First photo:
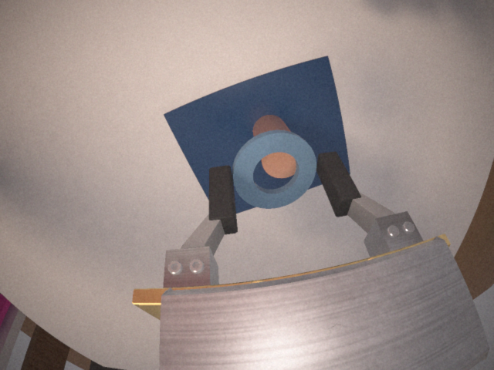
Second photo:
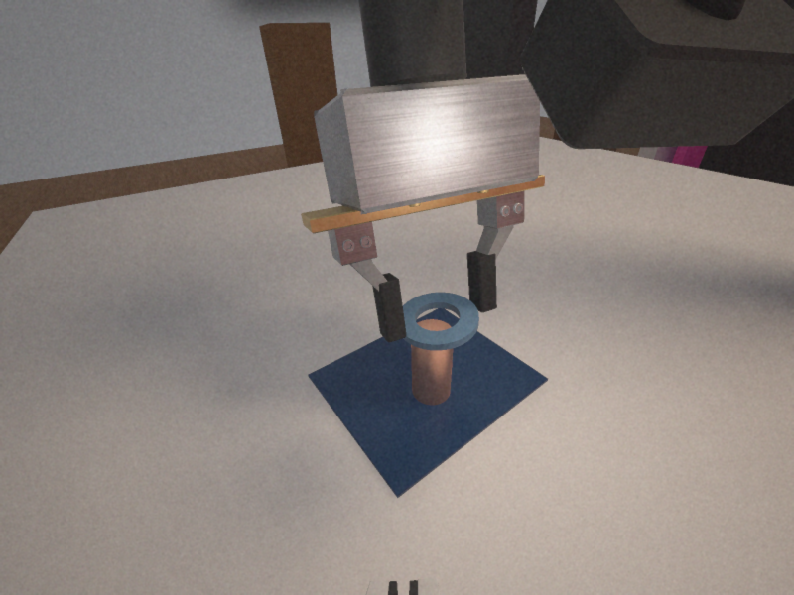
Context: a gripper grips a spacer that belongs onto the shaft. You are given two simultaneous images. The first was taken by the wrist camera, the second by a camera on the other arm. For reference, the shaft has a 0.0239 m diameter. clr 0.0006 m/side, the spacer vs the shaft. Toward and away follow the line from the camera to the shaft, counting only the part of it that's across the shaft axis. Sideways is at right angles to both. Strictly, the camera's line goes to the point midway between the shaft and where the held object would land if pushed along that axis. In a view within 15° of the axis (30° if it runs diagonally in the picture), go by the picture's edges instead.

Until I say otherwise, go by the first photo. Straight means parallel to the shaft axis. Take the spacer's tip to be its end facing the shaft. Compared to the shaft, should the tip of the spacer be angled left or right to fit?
Right.
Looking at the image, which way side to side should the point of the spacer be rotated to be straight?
Right
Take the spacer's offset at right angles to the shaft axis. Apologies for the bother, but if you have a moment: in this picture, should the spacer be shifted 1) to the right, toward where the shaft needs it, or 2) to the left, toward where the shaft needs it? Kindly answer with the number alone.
1
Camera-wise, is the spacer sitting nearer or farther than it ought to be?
farther
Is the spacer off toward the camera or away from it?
away
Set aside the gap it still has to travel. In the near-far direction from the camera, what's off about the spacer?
It's too far from the camera.
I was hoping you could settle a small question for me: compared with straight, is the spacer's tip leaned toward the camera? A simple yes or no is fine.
Yes
